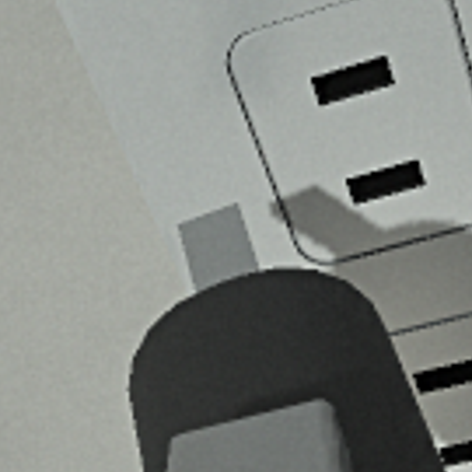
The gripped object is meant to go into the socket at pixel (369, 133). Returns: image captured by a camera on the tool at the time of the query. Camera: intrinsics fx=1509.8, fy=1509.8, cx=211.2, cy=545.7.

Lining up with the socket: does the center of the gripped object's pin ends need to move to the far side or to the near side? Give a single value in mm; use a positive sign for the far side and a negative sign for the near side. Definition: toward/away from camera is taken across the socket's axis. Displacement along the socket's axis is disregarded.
-5.1
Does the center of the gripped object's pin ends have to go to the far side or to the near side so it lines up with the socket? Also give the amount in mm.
near side, 5.1 mm
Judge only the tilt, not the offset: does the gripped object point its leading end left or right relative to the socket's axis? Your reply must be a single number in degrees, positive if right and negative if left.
-12
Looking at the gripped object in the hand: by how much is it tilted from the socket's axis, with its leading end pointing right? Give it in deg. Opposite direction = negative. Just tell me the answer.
-12
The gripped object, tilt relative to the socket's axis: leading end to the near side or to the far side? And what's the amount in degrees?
far side, 3 degrees
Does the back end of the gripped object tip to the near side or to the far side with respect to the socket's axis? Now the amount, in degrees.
near side, 3 degrees
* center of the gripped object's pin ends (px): (228, 268)
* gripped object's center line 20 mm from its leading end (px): (263, 385)
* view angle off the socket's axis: 30 degrees
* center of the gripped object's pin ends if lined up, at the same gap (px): (371, 229)
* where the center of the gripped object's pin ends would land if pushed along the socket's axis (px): (237, 171)
